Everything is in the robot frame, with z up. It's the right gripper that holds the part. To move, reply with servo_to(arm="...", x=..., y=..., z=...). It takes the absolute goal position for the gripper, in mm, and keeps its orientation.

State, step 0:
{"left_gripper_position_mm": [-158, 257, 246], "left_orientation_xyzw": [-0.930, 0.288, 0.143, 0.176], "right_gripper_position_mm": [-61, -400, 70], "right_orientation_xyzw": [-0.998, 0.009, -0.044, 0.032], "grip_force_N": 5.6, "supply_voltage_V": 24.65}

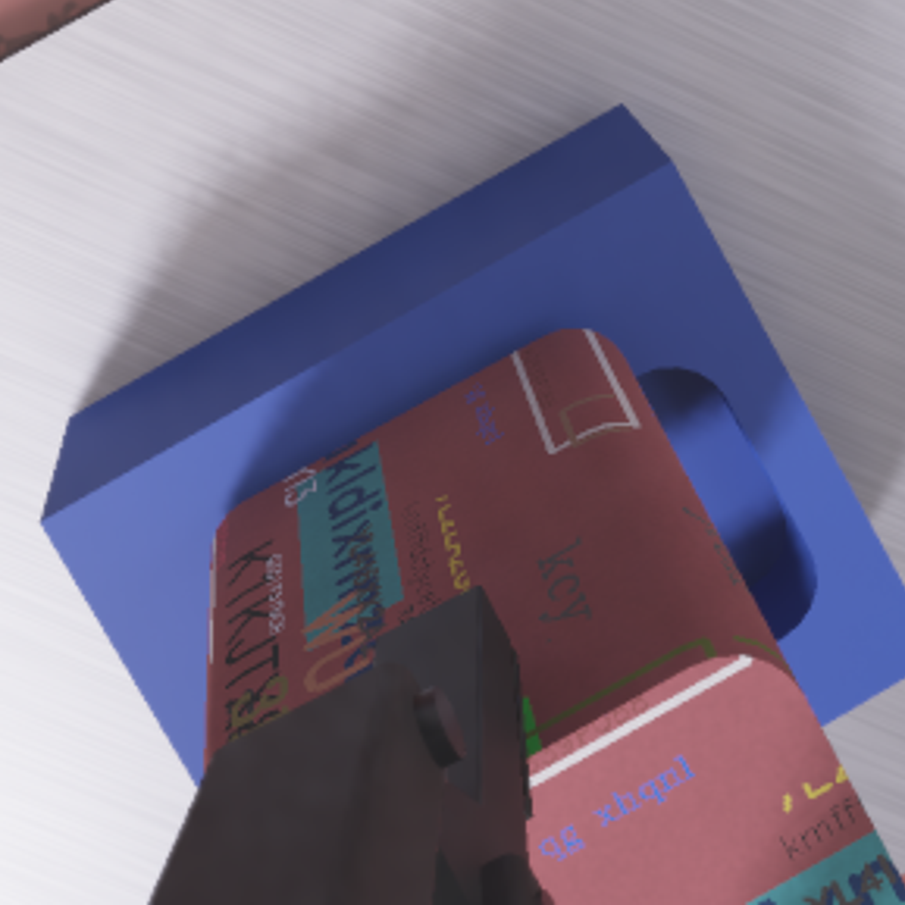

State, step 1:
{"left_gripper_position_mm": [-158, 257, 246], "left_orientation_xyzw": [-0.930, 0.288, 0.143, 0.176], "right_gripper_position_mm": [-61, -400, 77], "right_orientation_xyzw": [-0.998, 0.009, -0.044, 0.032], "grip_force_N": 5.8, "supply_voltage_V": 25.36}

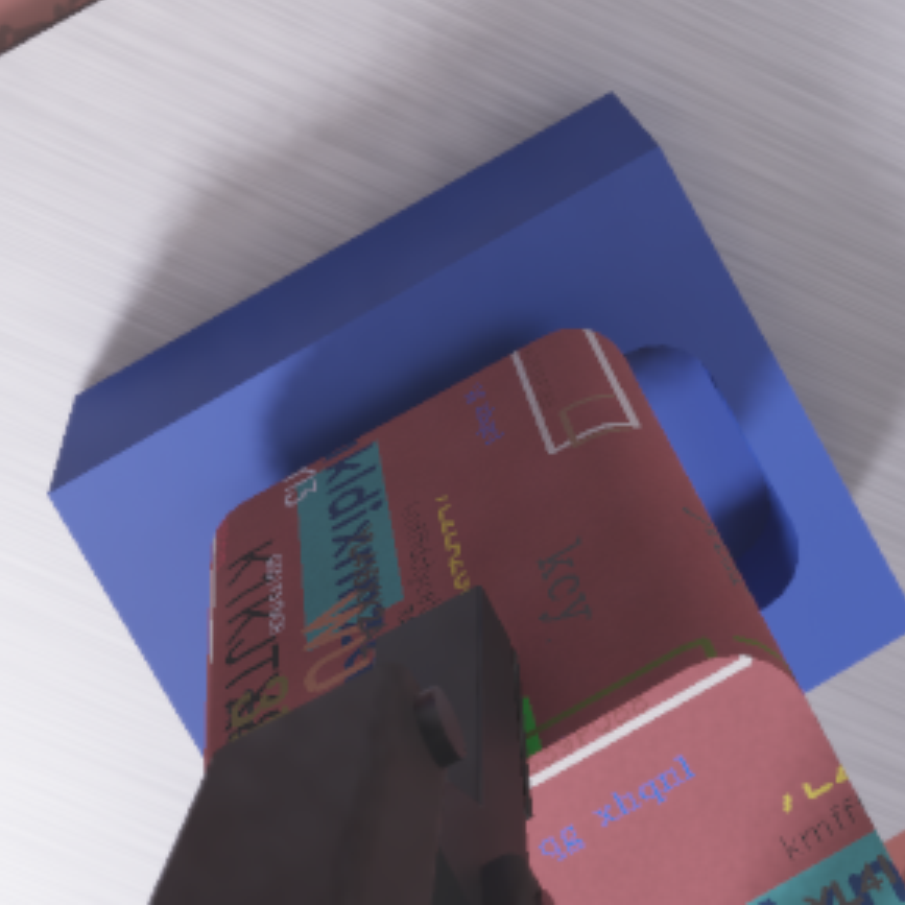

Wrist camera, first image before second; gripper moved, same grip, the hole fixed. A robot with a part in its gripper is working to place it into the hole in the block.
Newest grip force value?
5.8 N

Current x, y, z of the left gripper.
[-158, 257, 246]

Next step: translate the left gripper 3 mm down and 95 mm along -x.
servo_to(arm="left", x=-253, y=257, z=243)
